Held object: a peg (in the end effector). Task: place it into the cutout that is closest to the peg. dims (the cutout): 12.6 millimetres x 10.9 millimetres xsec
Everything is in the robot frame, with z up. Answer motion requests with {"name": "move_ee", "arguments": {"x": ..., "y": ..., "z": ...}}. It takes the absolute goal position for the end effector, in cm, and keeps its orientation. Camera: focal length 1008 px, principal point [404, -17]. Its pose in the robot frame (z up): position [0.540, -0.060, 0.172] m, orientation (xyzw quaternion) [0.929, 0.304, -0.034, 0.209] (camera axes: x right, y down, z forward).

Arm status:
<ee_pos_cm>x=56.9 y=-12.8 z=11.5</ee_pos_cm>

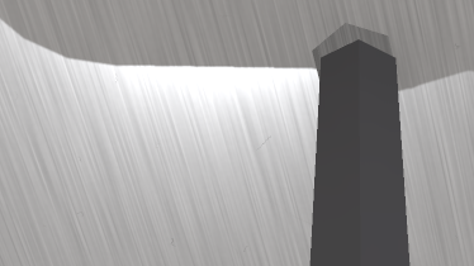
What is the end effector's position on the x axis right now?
56.9 cm

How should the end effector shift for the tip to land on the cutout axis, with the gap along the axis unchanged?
{"name": "move_ee", "arguments": {"x": 56.8, "y": -12.8, "z": 11.5}}
